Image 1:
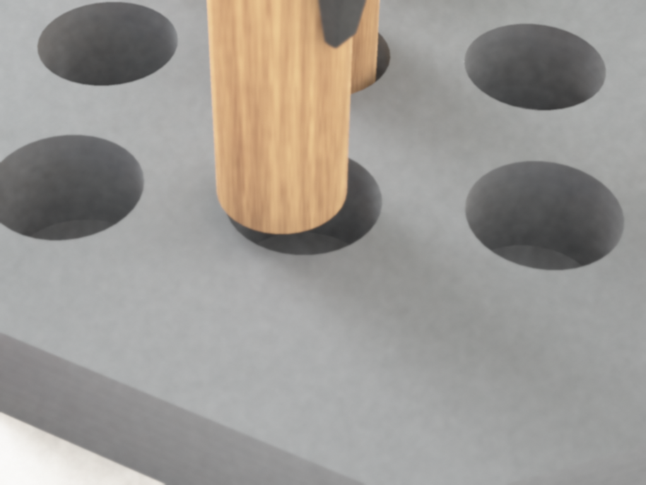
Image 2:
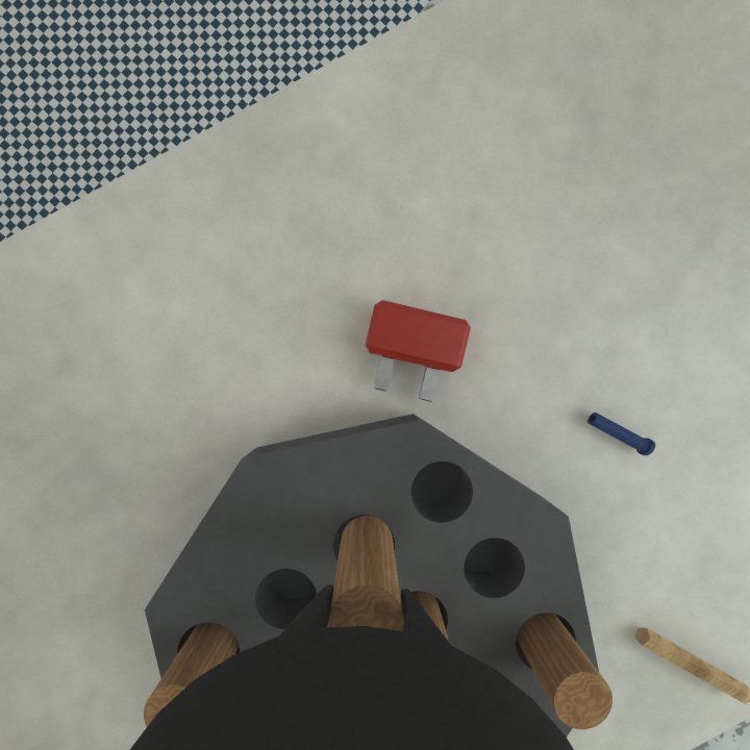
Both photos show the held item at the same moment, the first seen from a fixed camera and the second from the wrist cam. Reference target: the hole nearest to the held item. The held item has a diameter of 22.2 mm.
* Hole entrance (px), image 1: (303, 199)
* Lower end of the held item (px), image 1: (281, 188)
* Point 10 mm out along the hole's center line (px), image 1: (303, 156)
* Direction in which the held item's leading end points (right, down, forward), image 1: [-0.02, 0.71, 0.70]
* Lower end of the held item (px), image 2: (366, 541)
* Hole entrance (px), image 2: (364, 545)
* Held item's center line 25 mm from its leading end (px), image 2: (366, 573)
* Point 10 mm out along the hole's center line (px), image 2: (363, 557)
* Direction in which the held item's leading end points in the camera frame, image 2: [-0.02, -0.03, 1.00]
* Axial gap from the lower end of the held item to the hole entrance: 5 mm
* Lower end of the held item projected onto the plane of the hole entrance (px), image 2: (366, 536)
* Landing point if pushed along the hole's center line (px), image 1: (282, 209)
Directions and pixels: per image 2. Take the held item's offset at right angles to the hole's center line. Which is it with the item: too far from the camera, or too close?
Too close to the camera, 4 mm.
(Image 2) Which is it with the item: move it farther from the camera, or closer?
Move it farther from the camera, 4 mm.
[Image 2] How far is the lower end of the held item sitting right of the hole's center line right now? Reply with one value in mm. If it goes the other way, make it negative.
1
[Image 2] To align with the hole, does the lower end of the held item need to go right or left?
Left
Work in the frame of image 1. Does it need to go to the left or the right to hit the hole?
right
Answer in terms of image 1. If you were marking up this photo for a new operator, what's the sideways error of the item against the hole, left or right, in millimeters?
Left, 4 mm
